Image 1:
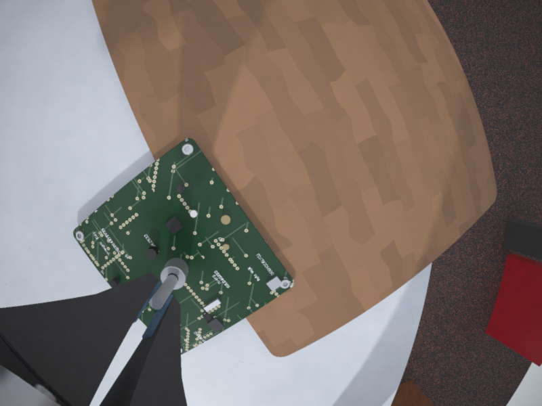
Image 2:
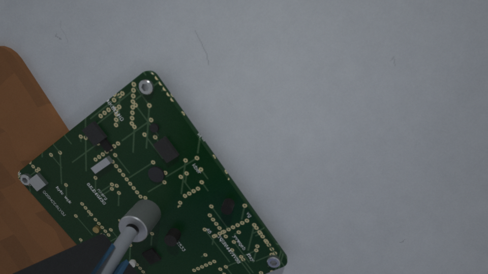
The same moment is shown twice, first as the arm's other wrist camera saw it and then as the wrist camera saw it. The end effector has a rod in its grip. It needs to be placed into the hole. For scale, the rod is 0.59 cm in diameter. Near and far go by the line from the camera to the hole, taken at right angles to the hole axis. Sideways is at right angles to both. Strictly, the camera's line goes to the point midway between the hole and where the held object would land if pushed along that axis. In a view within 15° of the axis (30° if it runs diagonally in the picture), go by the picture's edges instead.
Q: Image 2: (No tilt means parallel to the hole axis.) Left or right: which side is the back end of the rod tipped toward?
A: Right
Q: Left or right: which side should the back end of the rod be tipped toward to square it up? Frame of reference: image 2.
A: Left
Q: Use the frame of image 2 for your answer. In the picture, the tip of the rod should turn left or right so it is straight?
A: right
